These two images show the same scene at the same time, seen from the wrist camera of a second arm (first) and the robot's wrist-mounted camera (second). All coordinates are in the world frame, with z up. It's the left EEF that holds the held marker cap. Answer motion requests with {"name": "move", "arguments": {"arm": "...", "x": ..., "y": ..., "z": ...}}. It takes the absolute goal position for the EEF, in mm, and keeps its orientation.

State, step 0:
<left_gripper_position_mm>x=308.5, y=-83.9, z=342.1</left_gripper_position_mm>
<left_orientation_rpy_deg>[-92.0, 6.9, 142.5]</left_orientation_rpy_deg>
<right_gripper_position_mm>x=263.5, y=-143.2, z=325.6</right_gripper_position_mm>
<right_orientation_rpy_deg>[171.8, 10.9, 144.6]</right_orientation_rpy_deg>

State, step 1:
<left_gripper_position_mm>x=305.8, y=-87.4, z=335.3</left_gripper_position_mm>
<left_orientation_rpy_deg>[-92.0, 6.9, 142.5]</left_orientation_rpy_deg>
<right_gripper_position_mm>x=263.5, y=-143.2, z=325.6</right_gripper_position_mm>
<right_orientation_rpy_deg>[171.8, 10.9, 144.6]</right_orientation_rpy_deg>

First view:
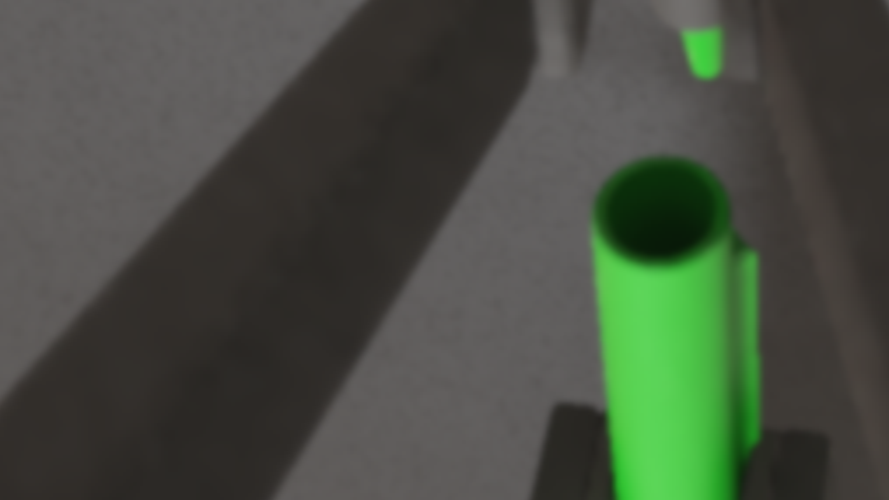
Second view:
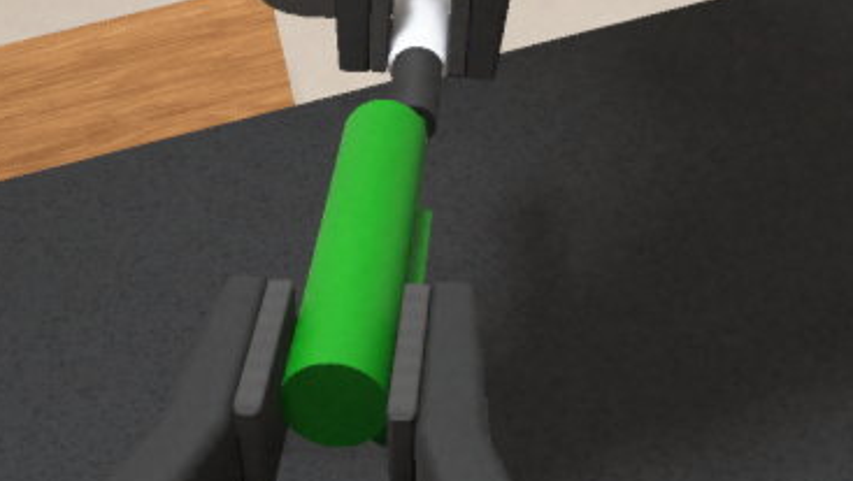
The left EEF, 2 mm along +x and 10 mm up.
{"name": "move", "arguments": {"arm": "left", "x": 307.8, "y": -87.4, "z": 345.3}}
